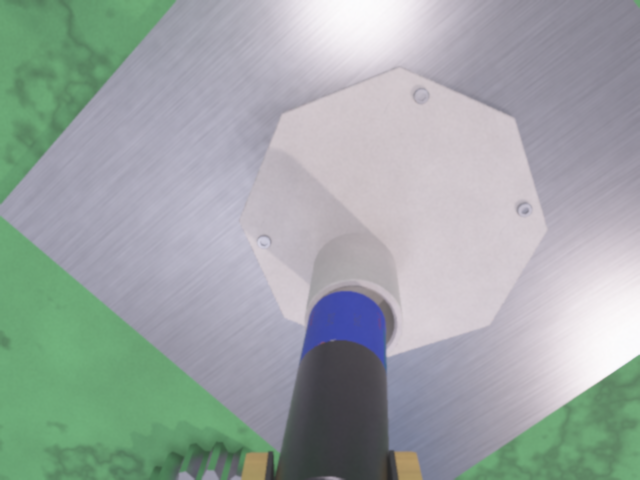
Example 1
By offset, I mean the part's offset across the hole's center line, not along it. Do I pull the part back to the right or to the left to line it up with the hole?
right
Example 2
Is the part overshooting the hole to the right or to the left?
left
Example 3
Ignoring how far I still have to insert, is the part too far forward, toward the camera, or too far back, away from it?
It's too far forward.
